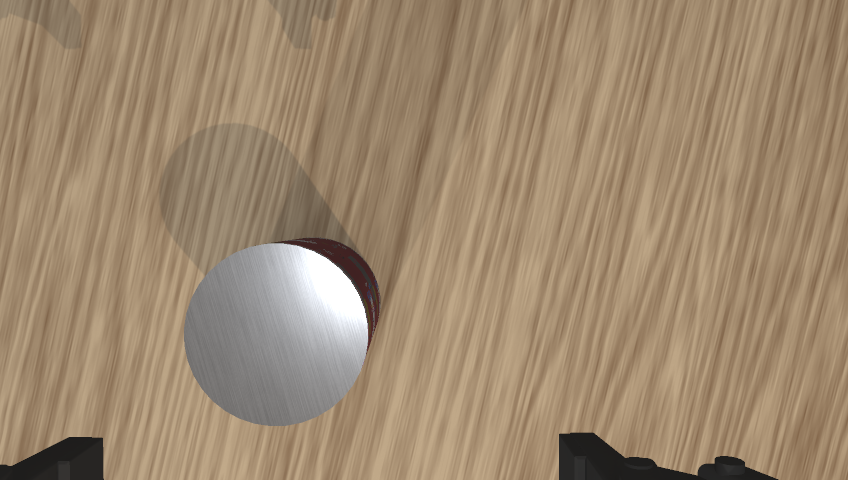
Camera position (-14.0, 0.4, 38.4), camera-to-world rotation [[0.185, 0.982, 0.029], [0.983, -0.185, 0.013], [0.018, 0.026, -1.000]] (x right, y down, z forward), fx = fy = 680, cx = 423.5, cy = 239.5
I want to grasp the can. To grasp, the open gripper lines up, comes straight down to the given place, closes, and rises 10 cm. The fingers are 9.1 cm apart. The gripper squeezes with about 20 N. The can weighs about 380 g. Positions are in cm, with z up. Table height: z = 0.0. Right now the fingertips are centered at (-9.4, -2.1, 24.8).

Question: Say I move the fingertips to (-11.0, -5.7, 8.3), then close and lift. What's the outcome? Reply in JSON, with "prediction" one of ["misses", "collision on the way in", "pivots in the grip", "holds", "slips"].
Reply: {"prediction": "holds"}

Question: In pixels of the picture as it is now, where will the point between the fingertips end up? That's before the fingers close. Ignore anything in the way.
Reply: (290, 314)

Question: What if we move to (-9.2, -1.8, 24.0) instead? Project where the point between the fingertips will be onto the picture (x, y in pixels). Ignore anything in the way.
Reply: (352, 465)
